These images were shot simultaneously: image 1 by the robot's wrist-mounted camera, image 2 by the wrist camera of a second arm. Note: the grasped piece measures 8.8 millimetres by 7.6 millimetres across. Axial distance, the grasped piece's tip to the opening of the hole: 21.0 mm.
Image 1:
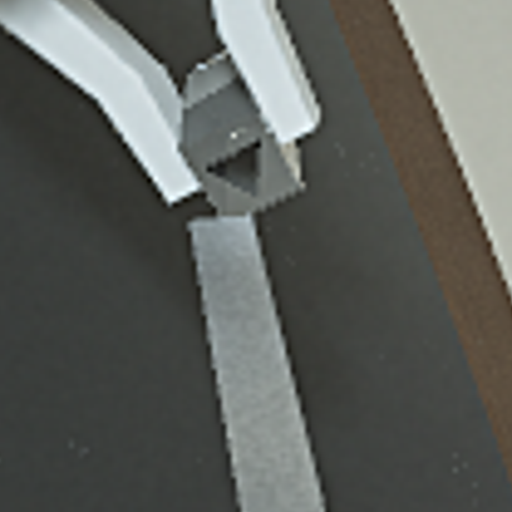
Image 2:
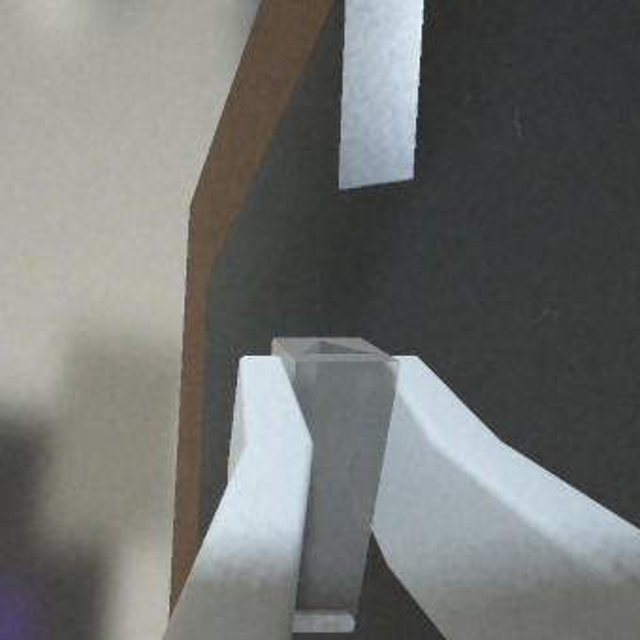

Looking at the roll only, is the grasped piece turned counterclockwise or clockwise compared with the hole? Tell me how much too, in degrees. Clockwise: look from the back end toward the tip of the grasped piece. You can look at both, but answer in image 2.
Clockwise, 28 deg
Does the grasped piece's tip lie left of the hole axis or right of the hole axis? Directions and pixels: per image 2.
Right
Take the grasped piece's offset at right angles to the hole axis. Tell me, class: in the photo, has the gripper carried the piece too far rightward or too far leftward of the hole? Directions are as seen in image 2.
It has carried it too far rightward.
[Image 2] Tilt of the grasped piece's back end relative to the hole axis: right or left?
Left
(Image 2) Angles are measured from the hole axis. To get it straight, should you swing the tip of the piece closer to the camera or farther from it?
farther
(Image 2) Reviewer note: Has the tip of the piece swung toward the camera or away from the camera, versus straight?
The tip has swung 12° toward the camera.
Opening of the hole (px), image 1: (240, 169)
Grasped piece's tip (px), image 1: (220, 231)
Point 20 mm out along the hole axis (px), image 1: (241, 219)
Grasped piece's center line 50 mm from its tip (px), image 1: (275, 490)
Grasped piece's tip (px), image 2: (376, 189)
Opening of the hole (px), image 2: (331, 348)
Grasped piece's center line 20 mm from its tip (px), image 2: (385, 17)
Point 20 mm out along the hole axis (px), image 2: (350, 197)
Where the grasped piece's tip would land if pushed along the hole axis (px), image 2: (354, 349)
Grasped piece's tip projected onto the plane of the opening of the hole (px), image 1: (221, 178)
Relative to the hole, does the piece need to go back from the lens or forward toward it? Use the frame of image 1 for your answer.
Forward toward the lens, 1.5 mm.
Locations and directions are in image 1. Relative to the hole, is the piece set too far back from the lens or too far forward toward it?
Too far back from the lens, 1.5 mm.
